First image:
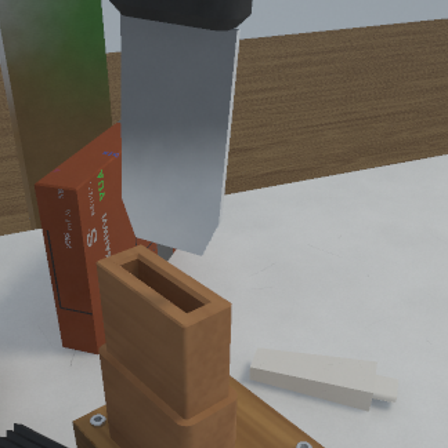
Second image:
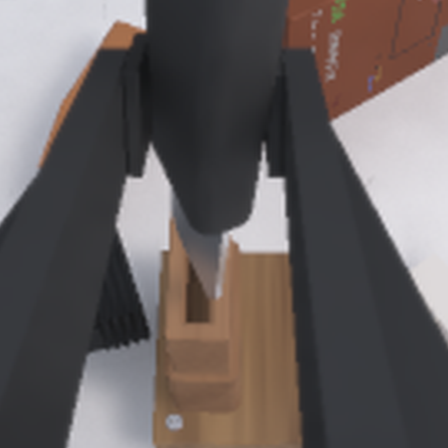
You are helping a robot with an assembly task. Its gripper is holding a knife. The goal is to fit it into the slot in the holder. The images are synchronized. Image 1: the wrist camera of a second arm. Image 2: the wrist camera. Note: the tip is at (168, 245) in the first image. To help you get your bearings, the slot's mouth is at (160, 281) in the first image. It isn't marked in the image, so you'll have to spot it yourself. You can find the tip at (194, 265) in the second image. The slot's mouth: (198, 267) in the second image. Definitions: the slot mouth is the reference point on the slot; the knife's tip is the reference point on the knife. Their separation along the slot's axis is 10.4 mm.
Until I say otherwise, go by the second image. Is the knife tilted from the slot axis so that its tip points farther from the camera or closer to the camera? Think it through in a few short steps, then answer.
If it were straight, the knife would be seen about 23° from end-on
It's seen about 21° from end-on
Its tail end leans 23 - 21 = 2° closer to the camera, so its tip points farther from the camera
=> farther

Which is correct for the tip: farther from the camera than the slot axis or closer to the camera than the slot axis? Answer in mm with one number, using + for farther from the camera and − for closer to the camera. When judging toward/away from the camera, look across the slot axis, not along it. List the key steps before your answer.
The second image: tip at (194, 265), slot at (198, 267)
The first image: tip at (168, 245), slot at (160, 281)
Let g be the gap along the axis, d the offset away from the second image's camera, and s the offset to the right in the second image
s ≈ -0.8 mm
In the second image it looks 0.5 mm out along the axis: 0.39 g + 0.92 d = 0.5
In the first image it looks 7.0 mm out along the axis: 0.85 g + 0.39 d + 0.36 s = 7.0
Solving: g = 10.3 mm, d = -3.8 mm
=> -3.8

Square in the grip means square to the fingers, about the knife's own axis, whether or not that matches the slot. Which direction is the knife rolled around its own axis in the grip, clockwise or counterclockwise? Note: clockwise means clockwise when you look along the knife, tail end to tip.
counterclockwise

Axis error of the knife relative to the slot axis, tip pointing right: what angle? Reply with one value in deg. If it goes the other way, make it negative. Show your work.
Tip at (194, 265)
50 mm back along its center line: (200, 152)
If it were straight, that would be at (180, 142)
The difference has a component of 19.8 px right
At about 6.43 px/mm, that's 19.8 / 6.43 = 3.1 mm
Its tail end leans asin(3.1 / 50) = 4° that way, so its tip points left
=> -4

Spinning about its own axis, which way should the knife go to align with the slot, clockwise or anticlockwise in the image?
It should go clockwise.

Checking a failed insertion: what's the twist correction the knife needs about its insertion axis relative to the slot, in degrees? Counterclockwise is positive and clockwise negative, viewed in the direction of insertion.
-25°
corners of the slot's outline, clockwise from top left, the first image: (119, 262), (137, 255), (205, 301), (187, 310)
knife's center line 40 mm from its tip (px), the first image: (178, 28)
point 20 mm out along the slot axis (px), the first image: (156, 194)
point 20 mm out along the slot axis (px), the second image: (194, 228)
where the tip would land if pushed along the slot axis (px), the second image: (196, 284)
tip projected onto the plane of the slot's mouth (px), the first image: (170, 289)

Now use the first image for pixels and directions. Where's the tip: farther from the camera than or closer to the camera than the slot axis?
closer

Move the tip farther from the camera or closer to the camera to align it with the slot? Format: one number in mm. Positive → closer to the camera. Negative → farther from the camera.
-3.4

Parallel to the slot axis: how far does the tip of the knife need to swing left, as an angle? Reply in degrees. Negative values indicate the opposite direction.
-4

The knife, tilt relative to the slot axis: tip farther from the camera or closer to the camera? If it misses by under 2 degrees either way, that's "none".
none

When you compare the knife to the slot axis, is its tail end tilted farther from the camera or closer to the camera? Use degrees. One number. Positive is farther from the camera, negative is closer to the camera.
1
